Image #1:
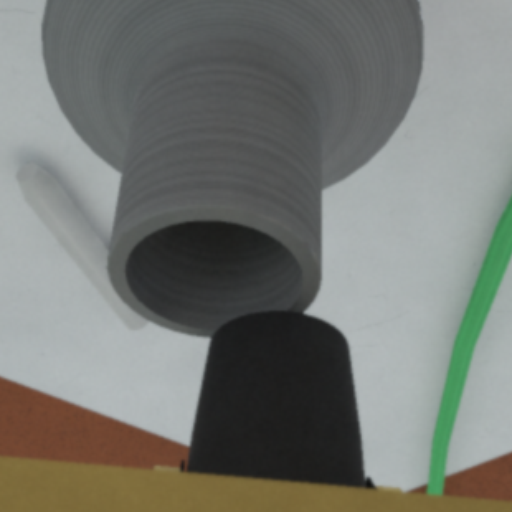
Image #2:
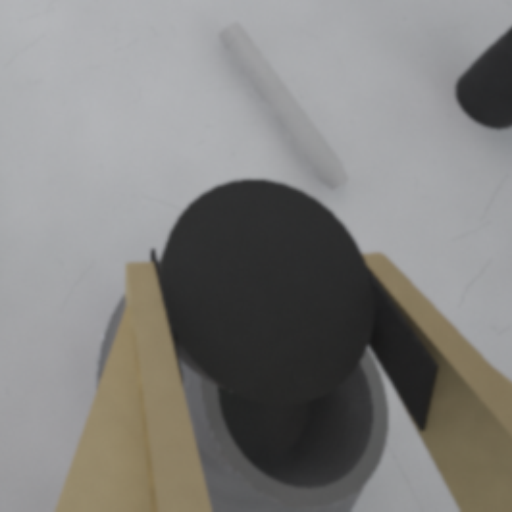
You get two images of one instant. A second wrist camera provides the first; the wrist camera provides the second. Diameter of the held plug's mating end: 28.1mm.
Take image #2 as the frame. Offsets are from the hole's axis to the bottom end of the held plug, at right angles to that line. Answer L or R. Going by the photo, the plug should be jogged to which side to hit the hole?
R
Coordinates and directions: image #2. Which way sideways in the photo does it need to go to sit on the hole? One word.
right
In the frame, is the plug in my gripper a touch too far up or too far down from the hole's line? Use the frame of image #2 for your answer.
up
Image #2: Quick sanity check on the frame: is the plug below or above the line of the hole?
Above
